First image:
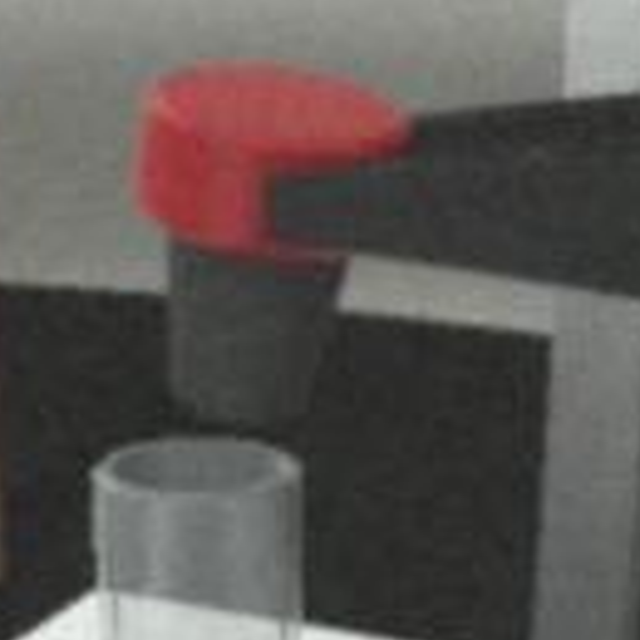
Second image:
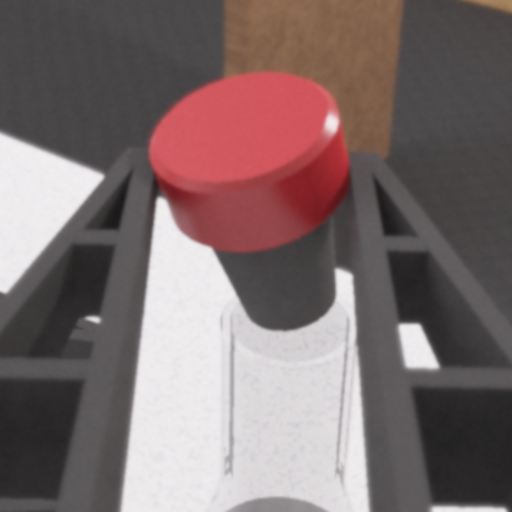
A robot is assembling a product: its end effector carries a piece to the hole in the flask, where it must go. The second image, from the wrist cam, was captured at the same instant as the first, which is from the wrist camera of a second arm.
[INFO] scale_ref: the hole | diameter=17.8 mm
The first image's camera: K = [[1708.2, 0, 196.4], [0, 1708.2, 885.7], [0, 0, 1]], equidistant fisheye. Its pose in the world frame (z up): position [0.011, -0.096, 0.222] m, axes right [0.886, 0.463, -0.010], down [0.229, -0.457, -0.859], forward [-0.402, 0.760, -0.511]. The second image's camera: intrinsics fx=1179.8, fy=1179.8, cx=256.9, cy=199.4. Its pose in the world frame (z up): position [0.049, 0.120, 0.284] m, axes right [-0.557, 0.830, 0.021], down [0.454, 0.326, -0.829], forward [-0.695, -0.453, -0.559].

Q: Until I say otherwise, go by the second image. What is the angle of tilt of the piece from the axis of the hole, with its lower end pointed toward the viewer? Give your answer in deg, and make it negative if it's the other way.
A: -6

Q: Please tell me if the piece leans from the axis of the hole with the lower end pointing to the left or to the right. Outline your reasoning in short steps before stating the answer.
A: Lower end at (290, 296)
30 mm back along its center line: (242, 128)
If it were straight, that would be at (298, 111)
The difference has a component of 55.6 px to the left
At about 7.95 px/mm, that's 55.6 / 7.95 = 7.0 mm
Its top leans asin(7.0 / 30) = 13° that way, so its lower end points to the right
Answer: Right

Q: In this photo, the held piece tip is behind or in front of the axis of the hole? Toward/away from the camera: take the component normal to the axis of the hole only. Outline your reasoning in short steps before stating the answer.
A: The second image: lower end at (290, 296), hole at (290, 321)
The first image: lower end at (238, 390), hole at (198, 466)
Let g be the gap along the axis, d the offset away from the second image's camera, and s the offset to the right in the second image
s ≈ -0.1 mm
In the second image it looks 3.4 mm out along the axis: 0.77 g + 0.64 d = 3.4
In the first image it looks 4.1 mm across the axis (right is positive): -1.0 d - 0.06 s = 4.1
Solving: g = 7.8 mm, d = -4.1 mm
Answer: In front
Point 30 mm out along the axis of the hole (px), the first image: (194, 170)
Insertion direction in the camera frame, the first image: [0.01, 0.86, 0.51]
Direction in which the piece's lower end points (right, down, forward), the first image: [-0.11, 0.72, 0.69]
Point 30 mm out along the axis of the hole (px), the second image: (298, 147)
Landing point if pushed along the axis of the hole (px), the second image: (288, 339)
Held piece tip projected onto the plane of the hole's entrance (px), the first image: (238, 466)

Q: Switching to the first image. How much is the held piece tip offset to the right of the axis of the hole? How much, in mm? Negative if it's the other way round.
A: 4.1

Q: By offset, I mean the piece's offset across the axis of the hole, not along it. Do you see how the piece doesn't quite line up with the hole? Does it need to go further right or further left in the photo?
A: It needs to go further left.
